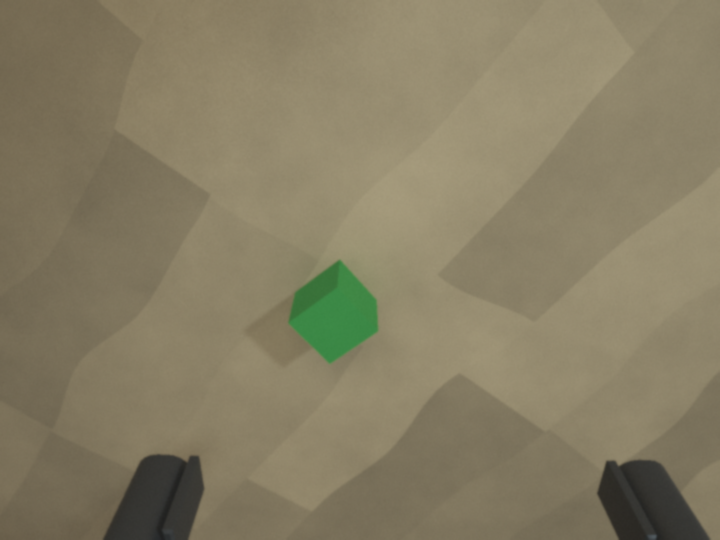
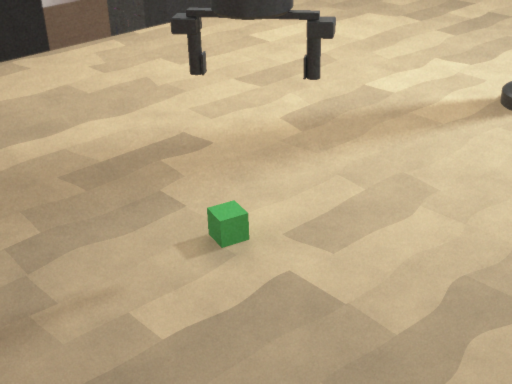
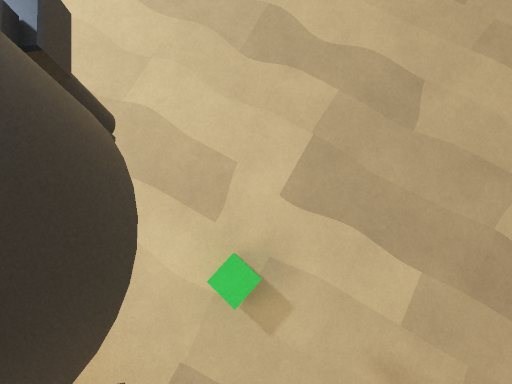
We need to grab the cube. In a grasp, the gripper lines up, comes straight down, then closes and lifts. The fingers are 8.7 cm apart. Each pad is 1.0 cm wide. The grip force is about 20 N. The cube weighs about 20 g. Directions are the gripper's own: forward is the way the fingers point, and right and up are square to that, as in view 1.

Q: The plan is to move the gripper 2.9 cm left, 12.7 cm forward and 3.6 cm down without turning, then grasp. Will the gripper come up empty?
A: No

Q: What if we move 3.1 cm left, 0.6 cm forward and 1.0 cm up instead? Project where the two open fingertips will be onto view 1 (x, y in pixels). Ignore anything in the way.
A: [63, 414] and [459, 419]
